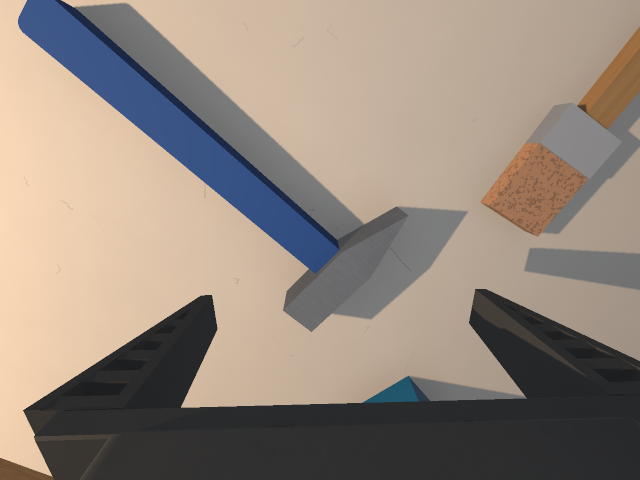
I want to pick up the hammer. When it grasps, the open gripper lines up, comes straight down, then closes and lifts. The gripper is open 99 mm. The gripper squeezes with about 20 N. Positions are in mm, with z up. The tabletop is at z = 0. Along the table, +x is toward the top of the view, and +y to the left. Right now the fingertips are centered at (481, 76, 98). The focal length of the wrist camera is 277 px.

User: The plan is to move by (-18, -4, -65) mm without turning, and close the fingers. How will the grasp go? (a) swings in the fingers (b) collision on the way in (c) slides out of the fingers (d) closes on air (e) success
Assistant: d
